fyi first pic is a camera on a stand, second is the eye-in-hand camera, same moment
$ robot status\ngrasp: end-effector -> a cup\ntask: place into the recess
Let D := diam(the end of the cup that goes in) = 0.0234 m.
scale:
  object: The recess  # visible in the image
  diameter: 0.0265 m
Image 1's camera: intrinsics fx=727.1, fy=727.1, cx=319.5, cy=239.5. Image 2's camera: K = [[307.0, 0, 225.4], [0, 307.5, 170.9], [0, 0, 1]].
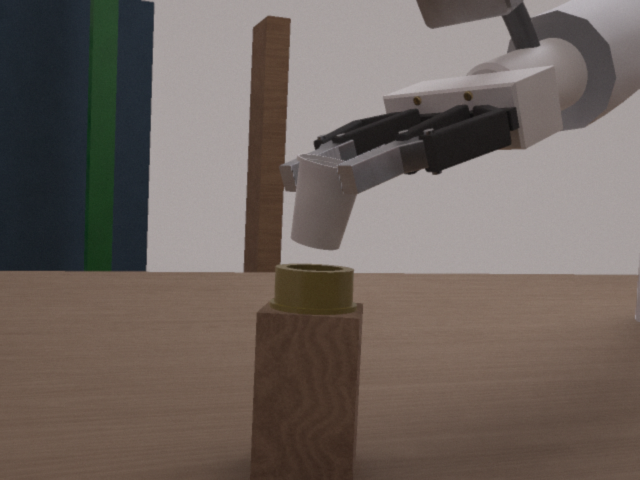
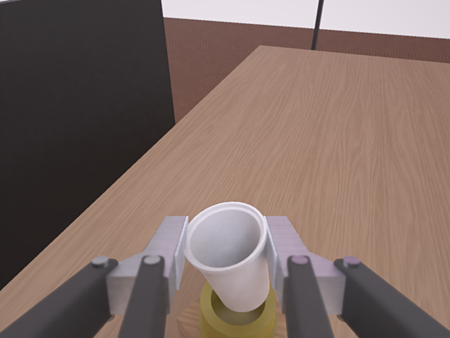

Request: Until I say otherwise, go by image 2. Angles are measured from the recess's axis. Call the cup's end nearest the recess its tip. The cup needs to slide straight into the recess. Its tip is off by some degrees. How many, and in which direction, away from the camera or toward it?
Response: 2 degrees, away from the camera.
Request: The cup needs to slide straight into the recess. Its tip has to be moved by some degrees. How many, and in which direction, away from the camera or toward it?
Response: 2 degrees, toward the camera.
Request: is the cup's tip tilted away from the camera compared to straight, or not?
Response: yes
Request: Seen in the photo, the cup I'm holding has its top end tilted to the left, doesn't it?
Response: Yes
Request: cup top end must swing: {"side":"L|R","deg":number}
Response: {"side":"R","deg":14}
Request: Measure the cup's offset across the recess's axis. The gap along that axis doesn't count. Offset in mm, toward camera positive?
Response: 1 mm
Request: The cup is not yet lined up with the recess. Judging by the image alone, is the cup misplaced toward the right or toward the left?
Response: Toward the right
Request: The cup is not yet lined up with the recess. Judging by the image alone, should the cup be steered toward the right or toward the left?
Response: Toward the left
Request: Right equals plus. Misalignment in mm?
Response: 3 mm
